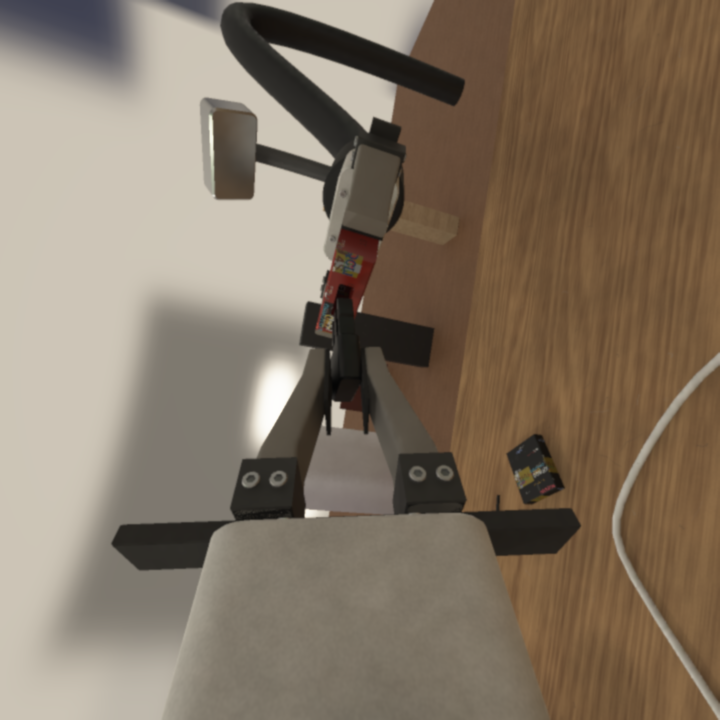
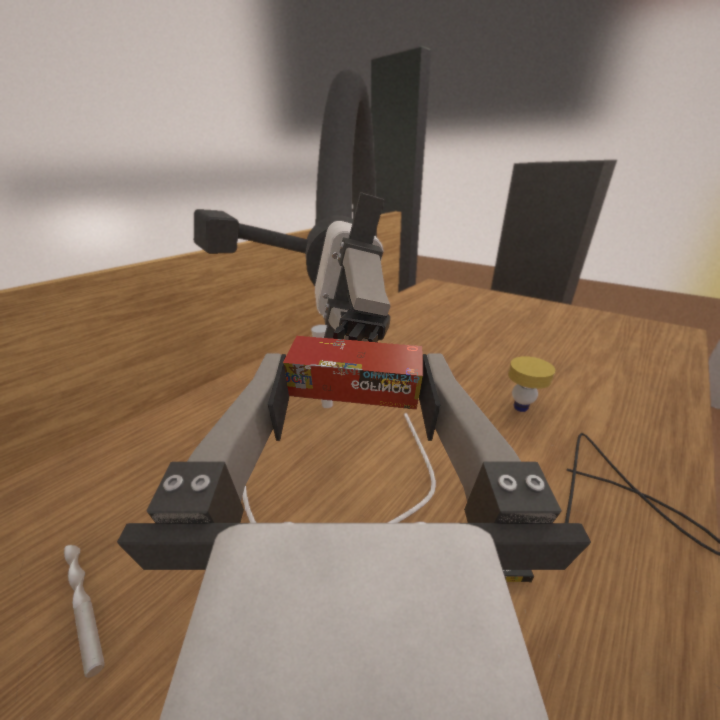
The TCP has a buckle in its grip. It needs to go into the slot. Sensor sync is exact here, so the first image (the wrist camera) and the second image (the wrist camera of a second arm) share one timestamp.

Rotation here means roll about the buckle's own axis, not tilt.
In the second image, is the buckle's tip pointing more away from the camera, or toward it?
Toward
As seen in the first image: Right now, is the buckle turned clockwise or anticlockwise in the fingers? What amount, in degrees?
10° clockwise
